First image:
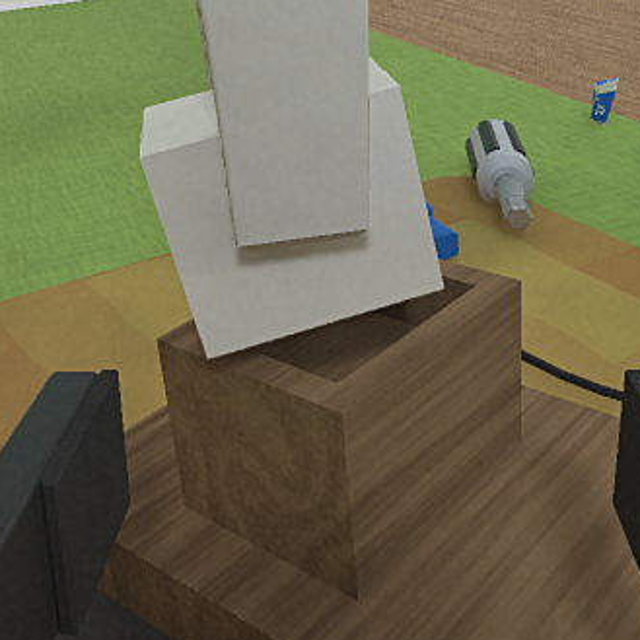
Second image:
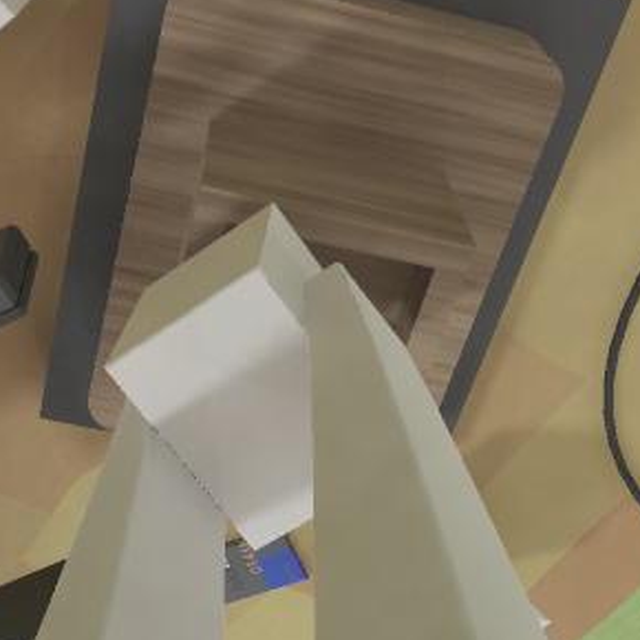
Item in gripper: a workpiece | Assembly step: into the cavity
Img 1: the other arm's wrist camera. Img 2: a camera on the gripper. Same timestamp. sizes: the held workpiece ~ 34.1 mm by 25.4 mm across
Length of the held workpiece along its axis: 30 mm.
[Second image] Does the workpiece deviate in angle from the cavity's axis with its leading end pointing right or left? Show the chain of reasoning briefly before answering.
Leading end at [270, 328]
30 mm back along its center line: [256, 415]
If it were straight, that would be at [272, 443]
The difference has a component of 13.8 px left
At about 7.44 px/mm, that's 13.8 / 7.44 = 1.9 mm
Its tail end leans asin(1.9 / 30) = 4° that way, so its leading end points right
=> Right
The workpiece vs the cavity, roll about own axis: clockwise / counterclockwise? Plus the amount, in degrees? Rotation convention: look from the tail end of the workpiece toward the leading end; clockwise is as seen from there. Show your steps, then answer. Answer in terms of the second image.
Across its leading end, its midline runs from [208, 367] to [335, 286]
Matched to the cavity, that would run from [252, 395] to [290, 256]
So it's rolled about 40° clockwise
=> 40 deg clockwise
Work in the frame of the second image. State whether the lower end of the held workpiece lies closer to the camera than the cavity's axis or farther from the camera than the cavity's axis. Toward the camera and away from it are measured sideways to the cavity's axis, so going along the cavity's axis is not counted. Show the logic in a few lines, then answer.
The second image: leading end at [270, 328], cavity at [310, 313]
The first image: leading end at [314, 288], cavity at [345, 308]
Let g be the gap along the axis, d the offset away from the second image's camera, and s the offset to the right in the second image
s ≈ -6.7 mm
In the second image it looks 1.8 mm out along the axis: 0.51 g + 0.86 d + 0.03 s = 1.8
In the first image it looks 3.4 mm out along the axis: 0.89 g - 0.2 d + 0.42 s = 3.4
Solving: g = 6.6 mm, d = -1.6 mm
=> Closer
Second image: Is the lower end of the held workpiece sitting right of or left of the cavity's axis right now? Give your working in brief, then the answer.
Leading end at [270, 328], cavity at [310, 313]
Gap along the axis ≈ 6.6 mm
Pushed straight in, it lands at [270, 307]
Its miss has a component of 39.8 px left
Scale that way ≈ 5.94 px/mm
Offset = 39.8 / 5.94 = 6.7 mm
=> Left
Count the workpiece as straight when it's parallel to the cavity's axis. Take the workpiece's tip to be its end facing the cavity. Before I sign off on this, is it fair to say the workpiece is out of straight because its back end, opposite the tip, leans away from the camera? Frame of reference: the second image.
No
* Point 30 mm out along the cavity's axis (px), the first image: [330, 126]
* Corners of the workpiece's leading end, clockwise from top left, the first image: [201, 286], [403, 227], [444, 290], [208, 361]
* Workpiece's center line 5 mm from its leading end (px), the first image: [306, 259]
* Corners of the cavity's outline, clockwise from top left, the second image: [226, 222], [435, 268], [387, 397], [192, 357]
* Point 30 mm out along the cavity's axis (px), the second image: [319, 421]
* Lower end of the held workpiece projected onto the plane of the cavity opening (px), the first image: [318, 327]
